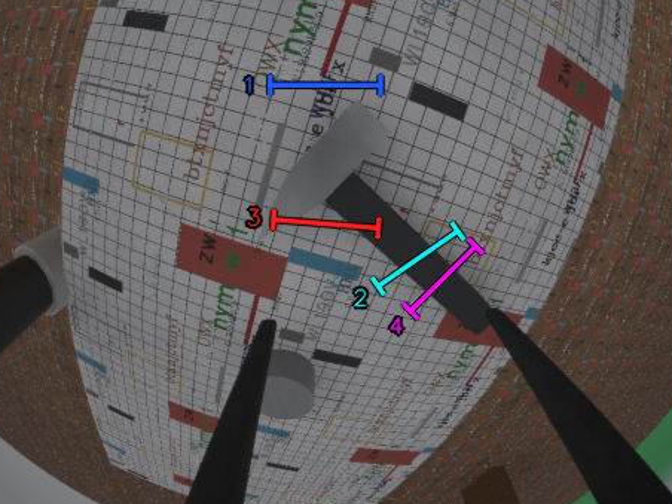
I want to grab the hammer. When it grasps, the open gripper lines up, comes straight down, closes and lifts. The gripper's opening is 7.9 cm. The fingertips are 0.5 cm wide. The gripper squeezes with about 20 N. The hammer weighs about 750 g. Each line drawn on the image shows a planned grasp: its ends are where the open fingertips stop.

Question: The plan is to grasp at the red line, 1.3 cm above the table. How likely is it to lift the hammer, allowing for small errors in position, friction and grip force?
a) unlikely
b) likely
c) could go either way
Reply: a
